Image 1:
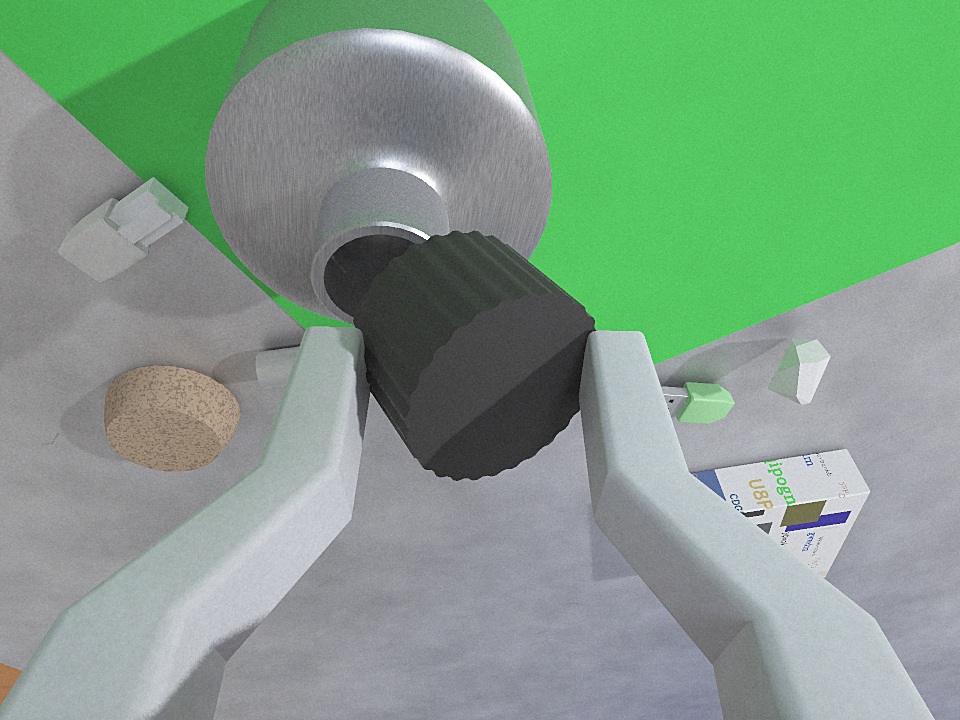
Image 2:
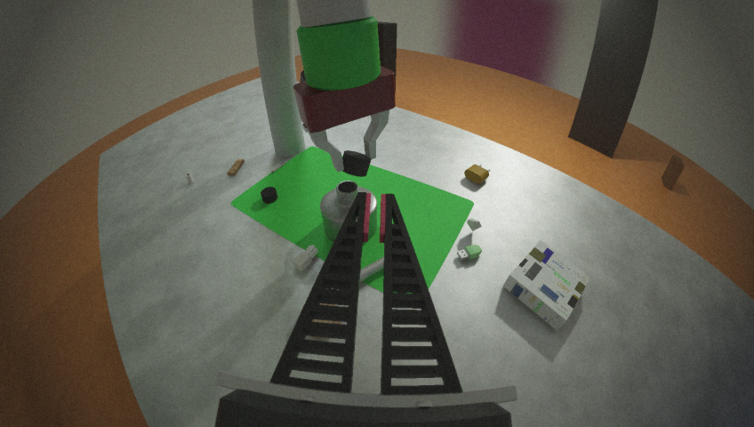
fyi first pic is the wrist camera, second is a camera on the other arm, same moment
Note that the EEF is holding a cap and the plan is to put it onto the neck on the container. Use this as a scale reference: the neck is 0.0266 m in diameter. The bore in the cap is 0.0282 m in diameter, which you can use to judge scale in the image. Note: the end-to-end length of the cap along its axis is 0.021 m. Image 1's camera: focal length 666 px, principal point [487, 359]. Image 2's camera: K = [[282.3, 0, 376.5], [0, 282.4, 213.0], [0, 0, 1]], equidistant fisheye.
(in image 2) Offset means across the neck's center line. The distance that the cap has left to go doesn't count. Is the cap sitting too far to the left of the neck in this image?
No

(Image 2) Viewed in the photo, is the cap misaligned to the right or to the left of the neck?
Right

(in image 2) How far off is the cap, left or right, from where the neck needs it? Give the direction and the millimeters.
8.7 mm right

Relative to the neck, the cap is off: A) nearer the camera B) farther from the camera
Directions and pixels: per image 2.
B

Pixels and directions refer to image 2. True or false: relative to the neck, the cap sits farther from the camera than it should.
True

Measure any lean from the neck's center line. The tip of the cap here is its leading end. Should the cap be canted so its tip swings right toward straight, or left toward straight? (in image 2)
Right

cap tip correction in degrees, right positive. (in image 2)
19

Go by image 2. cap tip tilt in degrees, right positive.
-19

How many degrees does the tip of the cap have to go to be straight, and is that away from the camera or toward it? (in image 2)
17°, away from the camera

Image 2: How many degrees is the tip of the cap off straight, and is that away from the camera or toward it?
17°, toward the camera
